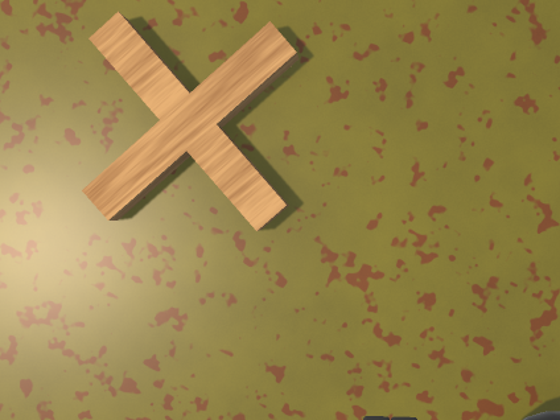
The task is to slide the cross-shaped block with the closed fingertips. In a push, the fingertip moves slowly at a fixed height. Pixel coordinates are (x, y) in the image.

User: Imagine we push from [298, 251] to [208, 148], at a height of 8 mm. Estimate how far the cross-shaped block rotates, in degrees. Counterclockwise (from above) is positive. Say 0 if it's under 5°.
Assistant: 0
